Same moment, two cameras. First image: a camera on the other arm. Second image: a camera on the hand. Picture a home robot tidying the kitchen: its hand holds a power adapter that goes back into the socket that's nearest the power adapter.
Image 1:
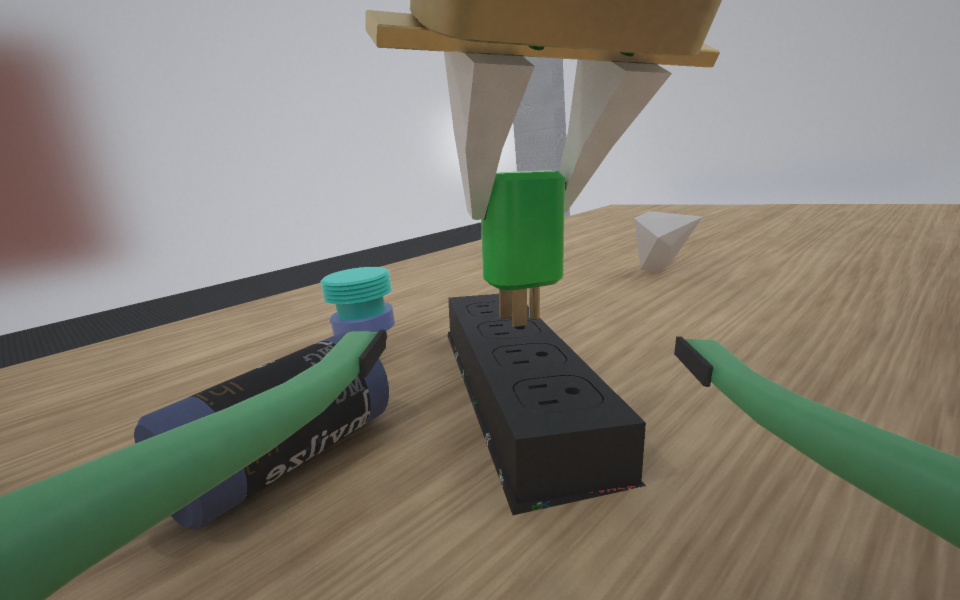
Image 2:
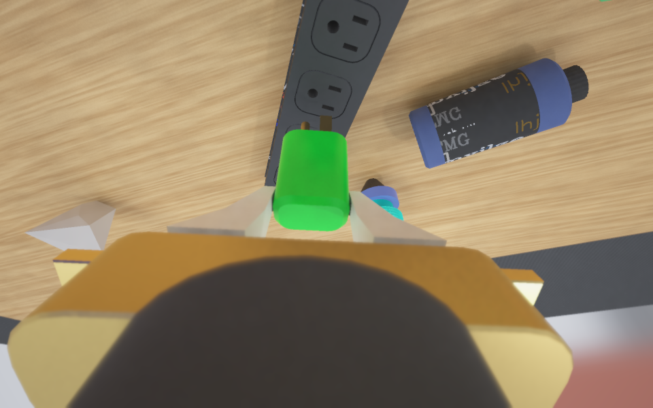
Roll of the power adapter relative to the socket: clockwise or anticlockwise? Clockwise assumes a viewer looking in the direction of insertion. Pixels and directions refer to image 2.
Anticlockwise
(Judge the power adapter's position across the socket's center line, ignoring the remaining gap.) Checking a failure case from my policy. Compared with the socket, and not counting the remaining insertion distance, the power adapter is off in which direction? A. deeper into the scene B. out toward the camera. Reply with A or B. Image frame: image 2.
A
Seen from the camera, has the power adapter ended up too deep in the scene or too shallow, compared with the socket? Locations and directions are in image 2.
Too deep
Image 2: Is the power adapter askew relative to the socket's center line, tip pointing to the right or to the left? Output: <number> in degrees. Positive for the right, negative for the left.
0.0
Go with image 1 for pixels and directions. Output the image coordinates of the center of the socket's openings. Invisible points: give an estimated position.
[528, 355]
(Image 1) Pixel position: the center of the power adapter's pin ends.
[523, 320]
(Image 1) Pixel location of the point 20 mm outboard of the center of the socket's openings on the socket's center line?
[528, 311]
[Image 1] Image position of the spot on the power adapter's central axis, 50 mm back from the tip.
[522, 206]
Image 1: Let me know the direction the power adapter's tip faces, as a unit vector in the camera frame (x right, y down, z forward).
[0.03, 0.96, 0.28]
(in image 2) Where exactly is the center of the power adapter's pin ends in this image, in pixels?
[316, 125]
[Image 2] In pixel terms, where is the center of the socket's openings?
[322, 96]
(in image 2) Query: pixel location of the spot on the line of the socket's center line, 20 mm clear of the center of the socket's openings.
[322, 118]
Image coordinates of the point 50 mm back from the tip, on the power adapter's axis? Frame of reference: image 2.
[312, 194]
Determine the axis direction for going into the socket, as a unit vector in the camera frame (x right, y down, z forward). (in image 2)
[0.01, -0.79, 0.61]
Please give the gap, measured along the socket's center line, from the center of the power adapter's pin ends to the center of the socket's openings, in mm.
12.4 mm
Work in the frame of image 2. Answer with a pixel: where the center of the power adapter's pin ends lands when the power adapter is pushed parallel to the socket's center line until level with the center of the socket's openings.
[316, 111]
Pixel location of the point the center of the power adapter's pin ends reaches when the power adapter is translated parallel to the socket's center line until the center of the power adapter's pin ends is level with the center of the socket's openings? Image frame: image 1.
[523, 346]
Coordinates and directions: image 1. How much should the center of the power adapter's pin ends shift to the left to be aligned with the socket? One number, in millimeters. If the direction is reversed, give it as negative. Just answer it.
-2.5
